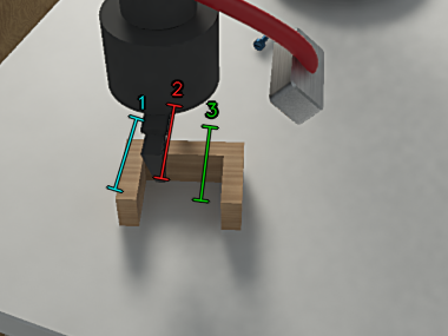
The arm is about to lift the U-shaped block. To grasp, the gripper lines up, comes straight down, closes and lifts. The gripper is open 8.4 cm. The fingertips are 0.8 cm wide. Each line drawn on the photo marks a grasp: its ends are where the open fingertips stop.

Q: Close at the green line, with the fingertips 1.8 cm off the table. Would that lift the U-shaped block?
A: Yes.
